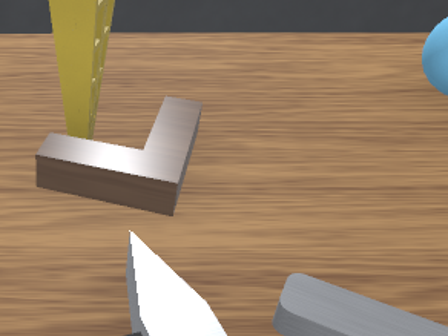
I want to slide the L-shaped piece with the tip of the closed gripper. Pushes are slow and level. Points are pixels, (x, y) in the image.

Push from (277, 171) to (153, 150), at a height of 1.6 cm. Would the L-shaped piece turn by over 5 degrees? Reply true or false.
false
